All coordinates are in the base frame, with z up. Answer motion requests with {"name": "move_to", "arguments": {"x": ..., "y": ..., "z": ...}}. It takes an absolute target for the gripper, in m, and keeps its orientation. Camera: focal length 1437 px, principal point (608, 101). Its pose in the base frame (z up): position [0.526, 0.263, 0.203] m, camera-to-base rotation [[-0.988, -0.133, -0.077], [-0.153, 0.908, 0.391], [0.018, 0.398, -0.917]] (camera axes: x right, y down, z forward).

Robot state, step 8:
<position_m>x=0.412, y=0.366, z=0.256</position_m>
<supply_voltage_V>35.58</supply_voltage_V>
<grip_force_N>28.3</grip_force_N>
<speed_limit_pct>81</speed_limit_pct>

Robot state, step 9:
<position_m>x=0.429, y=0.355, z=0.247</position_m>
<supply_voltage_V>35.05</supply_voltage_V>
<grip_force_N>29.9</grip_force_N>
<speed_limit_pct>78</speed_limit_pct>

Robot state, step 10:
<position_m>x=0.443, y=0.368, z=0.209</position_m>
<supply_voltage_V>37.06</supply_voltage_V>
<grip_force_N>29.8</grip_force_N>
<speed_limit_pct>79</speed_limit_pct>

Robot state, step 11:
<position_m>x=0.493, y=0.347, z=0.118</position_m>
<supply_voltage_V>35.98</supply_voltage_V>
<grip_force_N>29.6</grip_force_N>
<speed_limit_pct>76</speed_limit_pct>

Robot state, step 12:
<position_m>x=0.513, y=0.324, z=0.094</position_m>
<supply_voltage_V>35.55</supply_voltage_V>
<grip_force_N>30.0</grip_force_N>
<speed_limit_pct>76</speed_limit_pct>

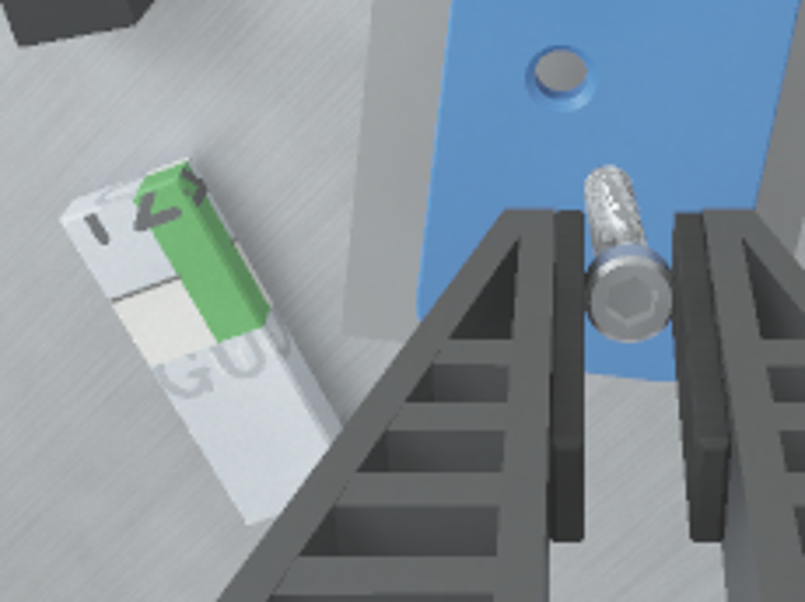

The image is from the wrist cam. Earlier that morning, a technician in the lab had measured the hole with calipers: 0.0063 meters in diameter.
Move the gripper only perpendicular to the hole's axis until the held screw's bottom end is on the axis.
{"name": "move_to", "arguments": {"x": 0.518, "y": 0.323, "z": 0.094}}
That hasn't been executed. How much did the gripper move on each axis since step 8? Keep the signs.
x=0.101, y=-0.042, z=-0.162
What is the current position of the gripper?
x=0.513, y=0.324, z=0.094
